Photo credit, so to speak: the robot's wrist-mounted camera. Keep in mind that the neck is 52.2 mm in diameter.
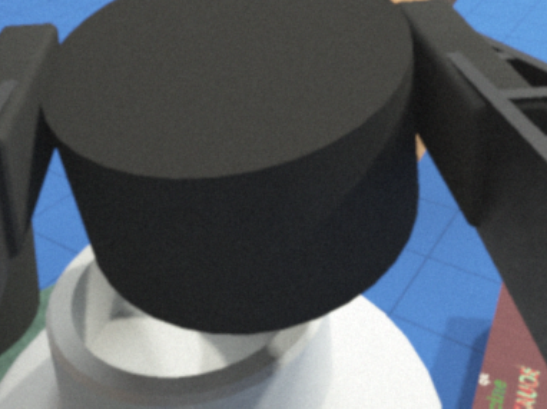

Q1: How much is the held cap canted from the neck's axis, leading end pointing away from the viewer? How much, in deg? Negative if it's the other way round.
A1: 11

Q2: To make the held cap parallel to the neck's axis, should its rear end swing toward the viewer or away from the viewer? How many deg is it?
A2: away, 11 degrees

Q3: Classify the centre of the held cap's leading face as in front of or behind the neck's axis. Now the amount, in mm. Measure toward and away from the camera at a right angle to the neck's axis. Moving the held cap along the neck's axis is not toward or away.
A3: in front, 2.7 mm

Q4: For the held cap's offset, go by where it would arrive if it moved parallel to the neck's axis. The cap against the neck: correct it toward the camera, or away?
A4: away

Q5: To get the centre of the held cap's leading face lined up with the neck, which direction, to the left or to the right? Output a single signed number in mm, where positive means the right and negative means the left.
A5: -13.5

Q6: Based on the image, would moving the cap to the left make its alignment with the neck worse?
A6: No

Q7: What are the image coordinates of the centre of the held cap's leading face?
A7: (249, 189)

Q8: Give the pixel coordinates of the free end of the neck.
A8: (186, 283)

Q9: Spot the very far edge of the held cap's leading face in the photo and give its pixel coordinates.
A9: (229, 93)

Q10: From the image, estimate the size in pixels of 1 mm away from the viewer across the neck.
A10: 3.7

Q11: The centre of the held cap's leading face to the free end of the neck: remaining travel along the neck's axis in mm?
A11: 19.9 mm

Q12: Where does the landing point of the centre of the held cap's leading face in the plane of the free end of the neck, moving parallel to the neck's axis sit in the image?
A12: (259, 283)
